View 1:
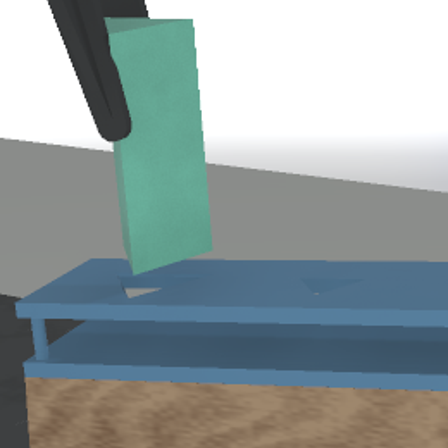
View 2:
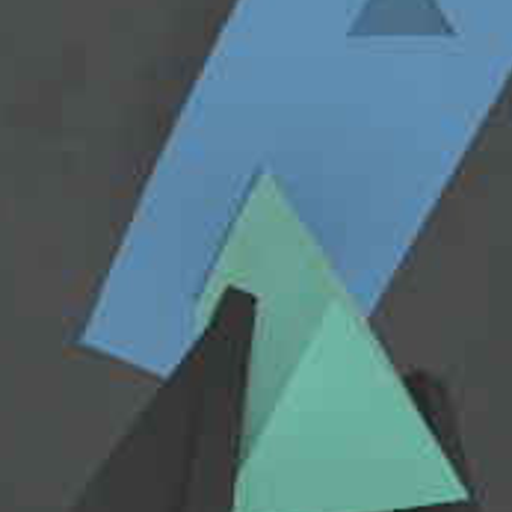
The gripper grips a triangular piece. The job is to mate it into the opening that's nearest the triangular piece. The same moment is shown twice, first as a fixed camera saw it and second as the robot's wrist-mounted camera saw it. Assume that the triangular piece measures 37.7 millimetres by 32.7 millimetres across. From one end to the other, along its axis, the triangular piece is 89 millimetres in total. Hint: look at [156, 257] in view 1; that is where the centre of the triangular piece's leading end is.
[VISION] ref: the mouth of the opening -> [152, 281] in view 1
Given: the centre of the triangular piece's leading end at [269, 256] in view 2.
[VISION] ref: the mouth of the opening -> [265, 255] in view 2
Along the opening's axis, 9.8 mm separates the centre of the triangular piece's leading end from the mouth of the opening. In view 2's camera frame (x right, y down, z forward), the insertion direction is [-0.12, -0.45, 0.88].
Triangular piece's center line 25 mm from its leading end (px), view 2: [282, 290]

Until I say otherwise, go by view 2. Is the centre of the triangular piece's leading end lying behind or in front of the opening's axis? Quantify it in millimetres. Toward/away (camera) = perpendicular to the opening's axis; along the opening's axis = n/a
2.7 mm in front

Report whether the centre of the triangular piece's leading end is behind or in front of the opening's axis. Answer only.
In front
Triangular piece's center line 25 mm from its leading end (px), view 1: [150, 194]
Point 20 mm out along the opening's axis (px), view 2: [267, 281]
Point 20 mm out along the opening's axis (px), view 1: [146, 231]
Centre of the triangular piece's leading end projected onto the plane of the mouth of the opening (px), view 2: [268, 245]

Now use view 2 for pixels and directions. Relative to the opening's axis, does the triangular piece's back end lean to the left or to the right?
Right

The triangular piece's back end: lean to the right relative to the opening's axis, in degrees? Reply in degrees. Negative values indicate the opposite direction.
4.4
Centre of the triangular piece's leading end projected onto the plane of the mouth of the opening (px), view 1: [159, 281]

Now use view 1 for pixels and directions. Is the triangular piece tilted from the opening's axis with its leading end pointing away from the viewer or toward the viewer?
Away

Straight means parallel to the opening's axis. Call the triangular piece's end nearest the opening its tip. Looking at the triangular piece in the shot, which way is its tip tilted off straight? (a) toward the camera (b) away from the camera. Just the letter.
b
